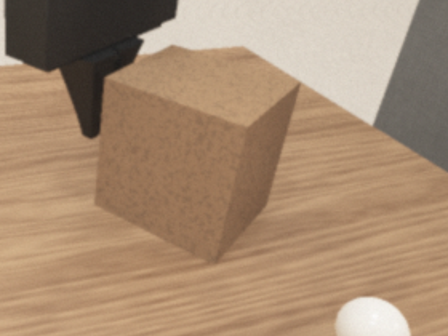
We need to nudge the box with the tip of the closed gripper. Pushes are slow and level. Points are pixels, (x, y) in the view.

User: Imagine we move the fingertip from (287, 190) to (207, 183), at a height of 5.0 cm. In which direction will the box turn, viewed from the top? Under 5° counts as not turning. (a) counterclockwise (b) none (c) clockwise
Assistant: c
